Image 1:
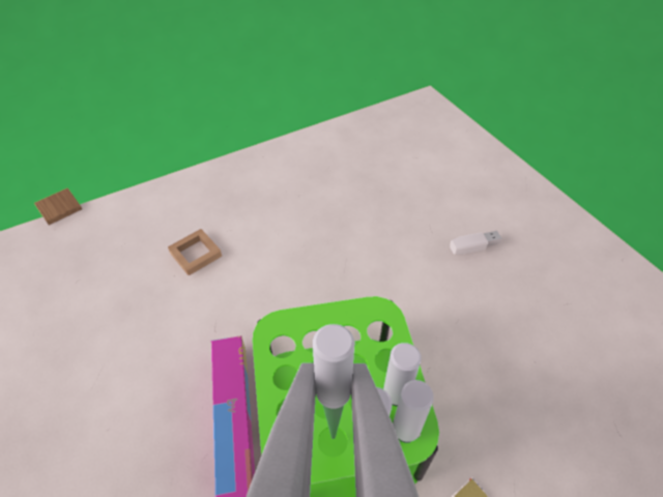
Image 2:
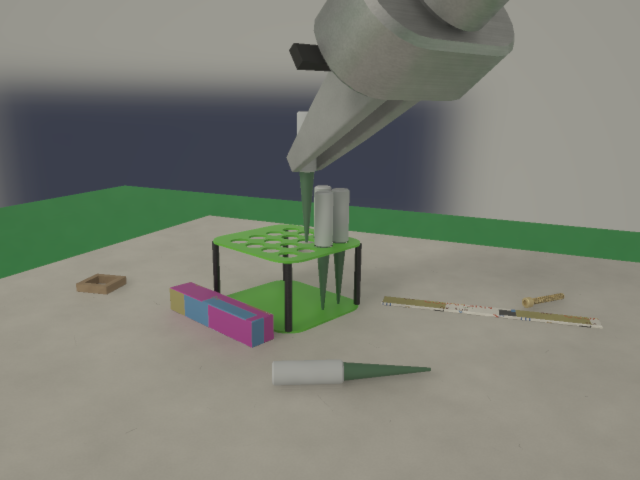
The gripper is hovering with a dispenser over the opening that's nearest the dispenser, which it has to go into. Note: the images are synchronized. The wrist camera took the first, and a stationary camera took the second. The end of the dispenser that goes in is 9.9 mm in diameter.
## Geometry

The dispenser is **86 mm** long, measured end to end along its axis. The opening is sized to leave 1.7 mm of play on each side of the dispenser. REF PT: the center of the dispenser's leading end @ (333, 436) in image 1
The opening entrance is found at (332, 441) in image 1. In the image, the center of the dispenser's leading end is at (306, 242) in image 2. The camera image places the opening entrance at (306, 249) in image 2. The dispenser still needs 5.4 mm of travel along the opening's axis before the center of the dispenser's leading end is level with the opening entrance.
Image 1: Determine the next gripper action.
It's lined up and straight, so guide it straight in.
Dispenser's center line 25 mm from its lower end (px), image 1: (333, 415)
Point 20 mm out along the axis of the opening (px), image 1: (332, 425)
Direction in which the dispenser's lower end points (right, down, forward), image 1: [0.00, 0.64, 0.77]
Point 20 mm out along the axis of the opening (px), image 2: (306, 221)
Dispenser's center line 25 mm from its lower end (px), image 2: (306, 205)
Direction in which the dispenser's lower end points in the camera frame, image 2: [-0.01, 0.97, 0.25]
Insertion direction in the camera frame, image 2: [-0.01, 0.97, 0.24]
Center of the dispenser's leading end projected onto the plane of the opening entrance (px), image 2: (306, 249)
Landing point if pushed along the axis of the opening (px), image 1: (333, 440)
